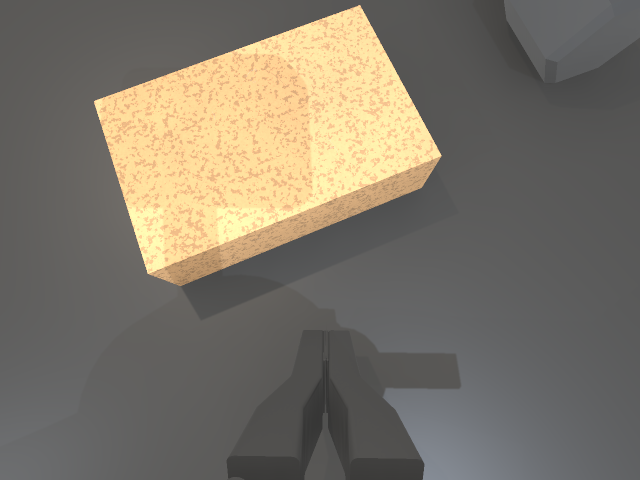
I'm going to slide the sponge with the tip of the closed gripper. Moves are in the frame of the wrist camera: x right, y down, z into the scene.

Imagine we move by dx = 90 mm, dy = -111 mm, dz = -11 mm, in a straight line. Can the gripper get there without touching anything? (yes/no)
yes

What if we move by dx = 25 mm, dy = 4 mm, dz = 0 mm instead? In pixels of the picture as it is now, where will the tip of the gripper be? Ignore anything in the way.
(402, 366)

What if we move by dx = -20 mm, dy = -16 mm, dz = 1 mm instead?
(267, 306)

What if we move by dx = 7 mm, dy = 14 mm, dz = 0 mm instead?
(348, 396)

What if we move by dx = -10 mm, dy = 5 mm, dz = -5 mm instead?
(294, 374)
